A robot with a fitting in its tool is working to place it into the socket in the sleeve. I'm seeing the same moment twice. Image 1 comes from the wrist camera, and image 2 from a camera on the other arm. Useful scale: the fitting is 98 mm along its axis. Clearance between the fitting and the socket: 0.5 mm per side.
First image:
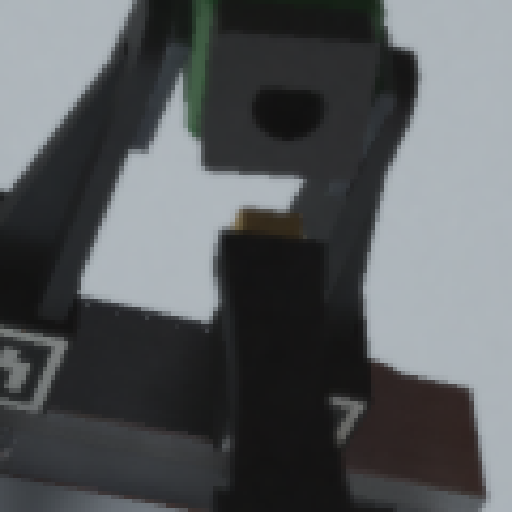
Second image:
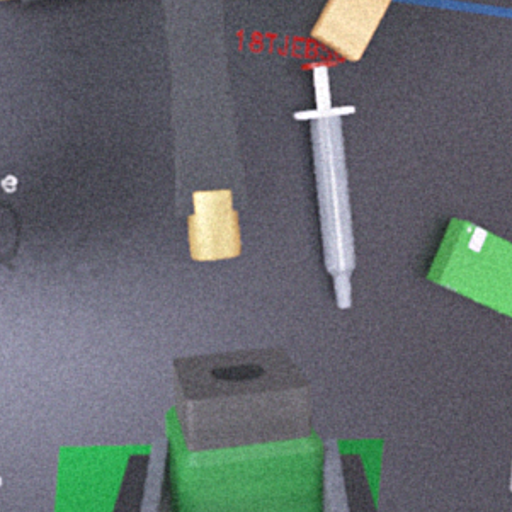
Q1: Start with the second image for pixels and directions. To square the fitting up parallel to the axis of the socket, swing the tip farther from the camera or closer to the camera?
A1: farther

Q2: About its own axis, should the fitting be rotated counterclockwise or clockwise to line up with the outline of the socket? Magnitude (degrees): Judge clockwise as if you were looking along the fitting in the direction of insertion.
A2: 2° counterclockwise

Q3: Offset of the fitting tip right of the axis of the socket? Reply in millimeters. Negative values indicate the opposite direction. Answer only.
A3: -2.4

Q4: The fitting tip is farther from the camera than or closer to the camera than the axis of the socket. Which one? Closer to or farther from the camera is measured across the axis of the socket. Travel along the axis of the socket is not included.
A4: closer

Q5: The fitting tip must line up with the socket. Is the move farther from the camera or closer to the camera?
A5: farther

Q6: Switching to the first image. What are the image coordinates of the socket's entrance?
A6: (288, 108)

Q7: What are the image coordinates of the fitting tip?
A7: (267, 226)

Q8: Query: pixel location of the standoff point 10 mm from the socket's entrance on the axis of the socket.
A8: (295, 159)

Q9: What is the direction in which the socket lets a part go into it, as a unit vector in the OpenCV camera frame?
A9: [-0.01, -0.55, 0.84]

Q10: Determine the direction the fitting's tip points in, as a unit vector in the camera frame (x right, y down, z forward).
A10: [0.01, -0.45, 0.89]

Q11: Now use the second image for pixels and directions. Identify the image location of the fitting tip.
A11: (216, 256)

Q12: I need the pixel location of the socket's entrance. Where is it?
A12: (237, 371)

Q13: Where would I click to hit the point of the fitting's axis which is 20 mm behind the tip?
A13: (203, 115)

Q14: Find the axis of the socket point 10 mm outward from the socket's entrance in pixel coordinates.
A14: (235, 305)

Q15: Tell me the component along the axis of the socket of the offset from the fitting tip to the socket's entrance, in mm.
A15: 18.2

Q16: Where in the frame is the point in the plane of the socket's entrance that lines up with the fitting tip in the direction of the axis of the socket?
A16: (221, 381)

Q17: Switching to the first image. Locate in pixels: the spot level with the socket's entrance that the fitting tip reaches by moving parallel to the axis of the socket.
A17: (258, 130)
